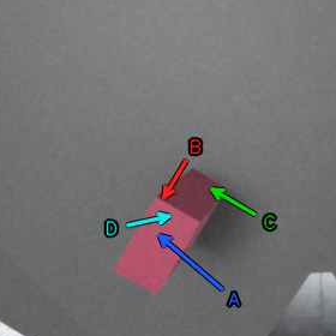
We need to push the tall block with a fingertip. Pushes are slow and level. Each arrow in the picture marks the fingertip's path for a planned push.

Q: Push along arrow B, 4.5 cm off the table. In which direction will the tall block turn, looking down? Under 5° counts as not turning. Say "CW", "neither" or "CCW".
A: CCW
